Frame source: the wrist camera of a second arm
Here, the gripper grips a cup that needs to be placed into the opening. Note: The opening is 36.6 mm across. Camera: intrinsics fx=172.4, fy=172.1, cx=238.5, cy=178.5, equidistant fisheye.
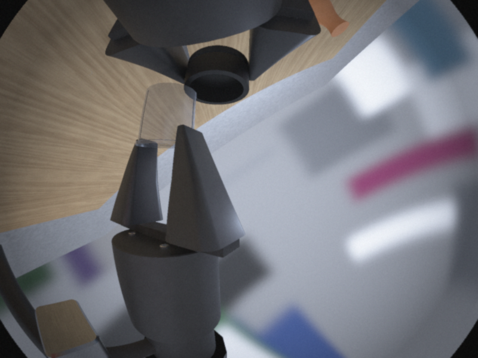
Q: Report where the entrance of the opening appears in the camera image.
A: (216,90)

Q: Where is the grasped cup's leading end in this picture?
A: (171,93)

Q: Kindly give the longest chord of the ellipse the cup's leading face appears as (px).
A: 50

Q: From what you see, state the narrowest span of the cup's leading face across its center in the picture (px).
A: 19

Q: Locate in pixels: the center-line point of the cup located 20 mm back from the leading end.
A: (167,121)

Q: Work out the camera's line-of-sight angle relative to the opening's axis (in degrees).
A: 57

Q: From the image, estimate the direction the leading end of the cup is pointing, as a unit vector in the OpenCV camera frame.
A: [0.06, -0.99, -0.09]

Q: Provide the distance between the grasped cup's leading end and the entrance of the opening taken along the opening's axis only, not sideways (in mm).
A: 3

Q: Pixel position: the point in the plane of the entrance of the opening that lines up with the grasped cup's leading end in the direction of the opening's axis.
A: (171,89)

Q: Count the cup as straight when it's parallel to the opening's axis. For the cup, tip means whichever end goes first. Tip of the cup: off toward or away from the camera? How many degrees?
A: Toward, 9°

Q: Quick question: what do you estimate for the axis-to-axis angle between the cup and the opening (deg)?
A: 9
